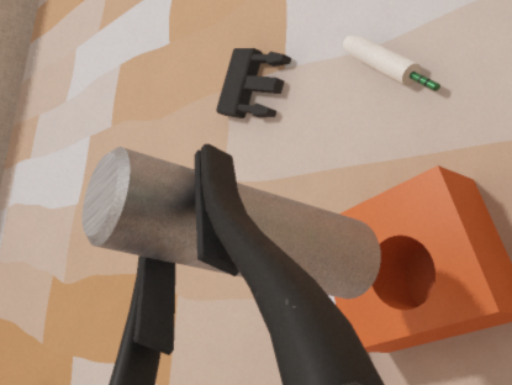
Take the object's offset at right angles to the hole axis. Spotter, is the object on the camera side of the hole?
Yes
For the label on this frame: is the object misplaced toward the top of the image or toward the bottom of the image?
Top
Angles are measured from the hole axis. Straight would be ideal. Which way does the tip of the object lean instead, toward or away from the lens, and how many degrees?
Toward the lens, 6°
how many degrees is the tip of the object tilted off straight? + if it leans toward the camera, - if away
+6°
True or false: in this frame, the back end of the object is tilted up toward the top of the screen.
True
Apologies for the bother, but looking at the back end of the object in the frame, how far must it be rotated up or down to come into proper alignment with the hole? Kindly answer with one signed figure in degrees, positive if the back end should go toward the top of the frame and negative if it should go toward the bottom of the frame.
-3°
